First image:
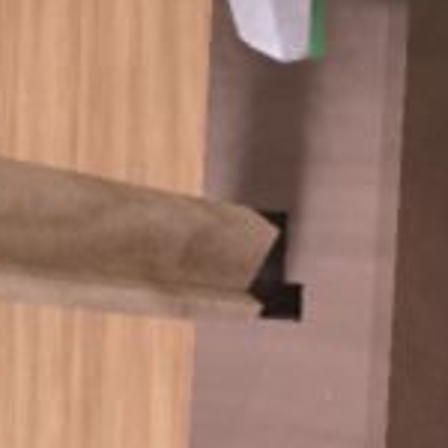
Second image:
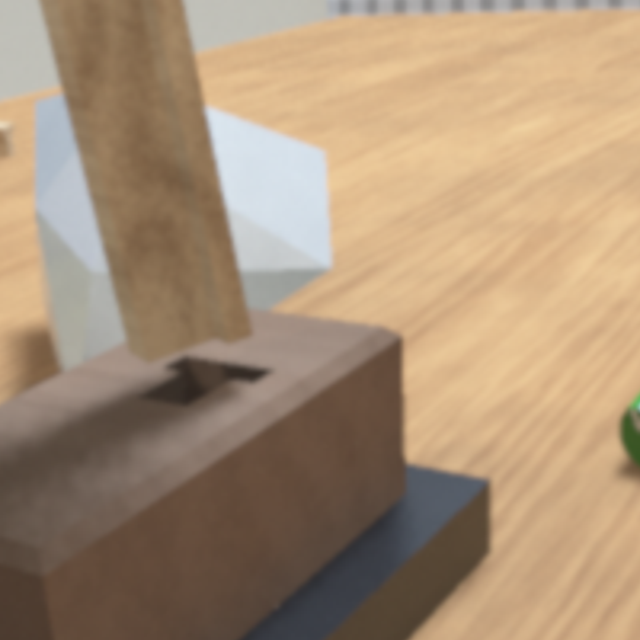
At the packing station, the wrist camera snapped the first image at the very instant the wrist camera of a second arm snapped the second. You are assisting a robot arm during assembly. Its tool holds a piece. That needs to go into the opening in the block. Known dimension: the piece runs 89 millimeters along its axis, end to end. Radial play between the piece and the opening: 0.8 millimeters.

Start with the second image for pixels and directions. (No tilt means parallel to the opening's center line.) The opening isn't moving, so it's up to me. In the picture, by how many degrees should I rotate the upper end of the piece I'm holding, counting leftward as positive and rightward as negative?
-7°
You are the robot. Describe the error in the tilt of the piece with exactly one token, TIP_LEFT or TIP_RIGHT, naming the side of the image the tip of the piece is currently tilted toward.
TIP_RIGHT
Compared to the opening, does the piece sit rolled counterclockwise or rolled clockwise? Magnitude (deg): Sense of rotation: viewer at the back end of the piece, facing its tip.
Clockwise, 29°
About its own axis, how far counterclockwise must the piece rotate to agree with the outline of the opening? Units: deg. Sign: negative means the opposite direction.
+29
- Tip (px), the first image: [241, 260]
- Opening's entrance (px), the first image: [263, 264]
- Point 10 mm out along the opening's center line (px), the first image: [206, 262]
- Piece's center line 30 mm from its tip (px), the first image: [68, 232]
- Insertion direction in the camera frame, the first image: [0.68, 0.04, 0.74]
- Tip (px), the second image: [184, 341]
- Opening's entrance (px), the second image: [196, 381]
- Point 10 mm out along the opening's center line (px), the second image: [187, 295]
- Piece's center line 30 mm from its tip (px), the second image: [119, 61]
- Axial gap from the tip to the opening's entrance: 4.8 mm
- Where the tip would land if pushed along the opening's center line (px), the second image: [189, 381]
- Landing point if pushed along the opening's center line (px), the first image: [267, 261]
